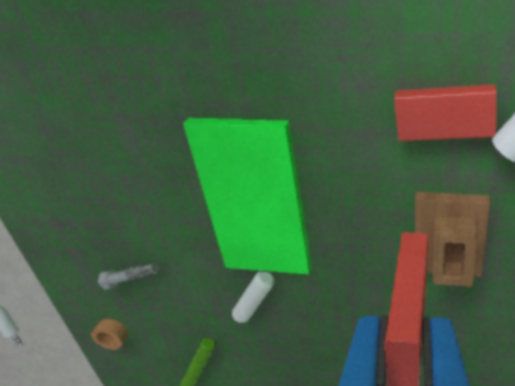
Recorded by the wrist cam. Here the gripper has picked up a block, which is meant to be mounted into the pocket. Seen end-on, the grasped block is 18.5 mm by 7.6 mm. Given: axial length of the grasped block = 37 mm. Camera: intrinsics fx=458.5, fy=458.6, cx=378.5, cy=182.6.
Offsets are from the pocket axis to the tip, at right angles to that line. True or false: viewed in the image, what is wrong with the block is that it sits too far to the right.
False
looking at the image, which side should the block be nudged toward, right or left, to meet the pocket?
right
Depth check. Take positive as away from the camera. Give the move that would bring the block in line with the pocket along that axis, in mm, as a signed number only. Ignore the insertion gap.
+44.4
